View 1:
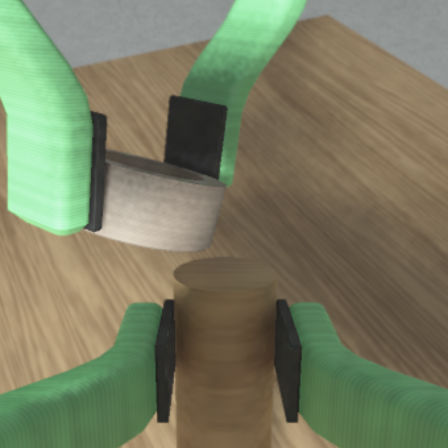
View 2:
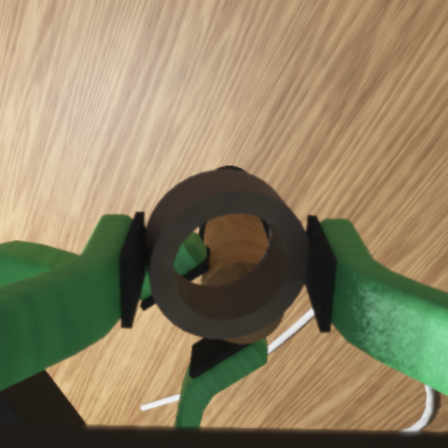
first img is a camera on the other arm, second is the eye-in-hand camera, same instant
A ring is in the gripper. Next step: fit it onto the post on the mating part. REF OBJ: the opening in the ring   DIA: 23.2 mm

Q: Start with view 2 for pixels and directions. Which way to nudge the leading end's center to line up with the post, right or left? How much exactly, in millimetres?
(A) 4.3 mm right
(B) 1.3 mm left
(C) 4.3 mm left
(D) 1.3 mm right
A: A
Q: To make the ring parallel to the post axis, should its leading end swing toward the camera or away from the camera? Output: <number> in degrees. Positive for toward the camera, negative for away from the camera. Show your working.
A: Leading end at (218, 238)
10 mm back along its center line: (229, 261)
If it were straight, that would be at (218, 254)
The difference has a component of 9.0 px away from the camera
At about 4.85 px/mm, that's 9.0 / 4.85 = 1.9 mm
Its rear end leans asin(1.9 / 10) = 11° that way, so its leading end points toward the camera
Final answer: -11
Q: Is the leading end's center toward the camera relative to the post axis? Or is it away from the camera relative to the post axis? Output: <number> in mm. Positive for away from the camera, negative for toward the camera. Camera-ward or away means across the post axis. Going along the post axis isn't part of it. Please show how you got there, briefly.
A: View 2: leading end at (218, 238), post at (242, 303)
View 1: leading end at (132, 226), post at (225, 272)
Let g be the gap along the axis, d the offset away from view 2's camera, and s the offset to the right in view 2
s ≈ -4.3 mm
In view 2 it looks -13.9 mm out along the axis: 0.41 g + 0.91 d + 0.04 s = -13.9
In view 1 it looks 9.2 mm out along the axis: 0.94 g - 0.15 d + 0.3 s = 9.2
Solving: g = 8.2 mm, d = -18.8 mm
Final answer: -18.8
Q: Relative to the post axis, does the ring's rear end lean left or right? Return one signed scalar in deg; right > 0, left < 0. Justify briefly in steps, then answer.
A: Leading end at (218, 238)
10 mm back along its center line: (229, 261)
If it were straight, that would be at (218, 254)
The difference has a component of 9.7 px right
At about 5.03 px/mm, that's 9.7 / 5.03 = 1.9 mm
Its rear end leans asin(1.9 / 10) = 11° that way, so its leading end points left
Final answer: +11
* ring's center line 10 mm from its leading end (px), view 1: (144, 177)
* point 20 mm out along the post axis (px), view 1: (225, 171)
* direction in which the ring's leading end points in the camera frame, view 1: [-0.25, 0.95, 0.19]
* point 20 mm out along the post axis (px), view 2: (248, 345)
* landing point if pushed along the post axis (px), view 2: (218, 228)
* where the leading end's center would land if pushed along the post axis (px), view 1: (134, 264)
